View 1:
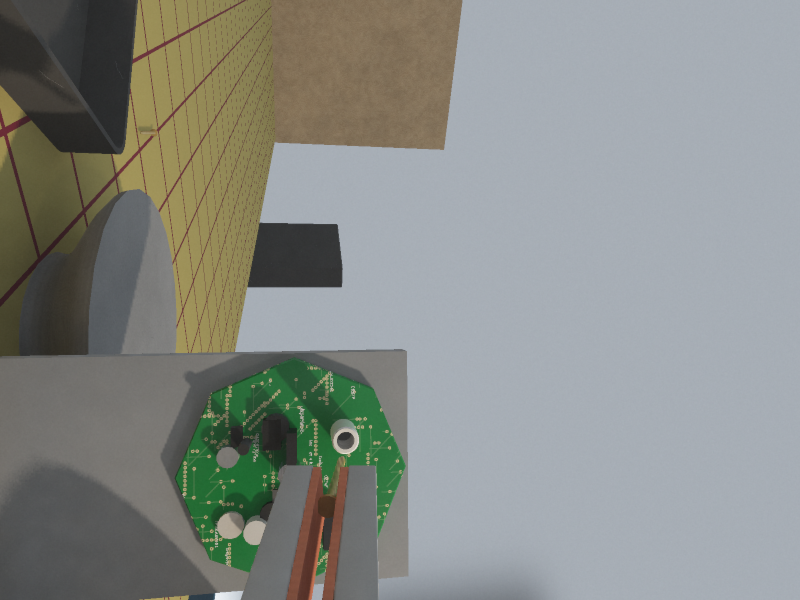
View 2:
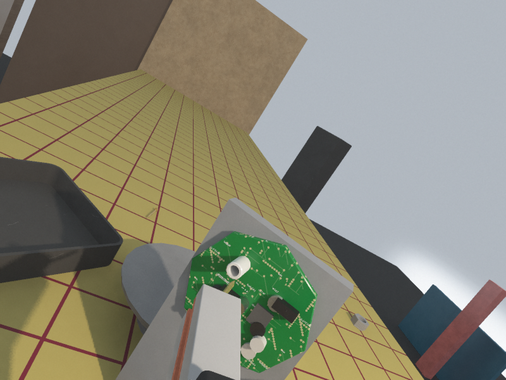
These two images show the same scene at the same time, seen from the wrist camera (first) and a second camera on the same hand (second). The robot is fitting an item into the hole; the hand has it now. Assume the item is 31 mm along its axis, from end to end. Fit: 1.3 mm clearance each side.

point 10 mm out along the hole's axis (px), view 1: [348, 449]
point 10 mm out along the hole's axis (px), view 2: [224, 278]
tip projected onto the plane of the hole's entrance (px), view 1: [341, 452]
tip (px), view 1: [342, 456]
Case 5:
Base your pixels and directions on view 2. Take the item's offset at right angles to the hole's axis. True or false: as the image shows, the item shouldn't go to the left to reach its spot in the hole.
False
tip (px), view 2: [234, 280]
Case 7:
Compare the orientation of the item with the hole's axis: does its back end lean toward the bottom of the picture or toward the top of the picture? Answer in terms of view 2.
down
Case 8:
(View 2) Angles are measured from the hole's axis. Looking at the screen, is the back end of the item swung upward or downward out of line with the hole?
downward
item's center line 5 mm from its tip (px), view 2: [229, 286]
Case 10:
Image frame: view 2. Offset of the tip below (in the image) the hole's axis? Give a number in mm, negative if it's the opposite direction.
2.6
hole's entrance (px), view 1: [345, 440]
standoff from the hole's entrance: 4.3 mm
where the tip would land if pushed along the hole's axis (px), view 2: [238, 277]
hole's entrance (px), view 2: [233, 271]
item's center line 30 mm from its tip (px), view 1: [328, 505]
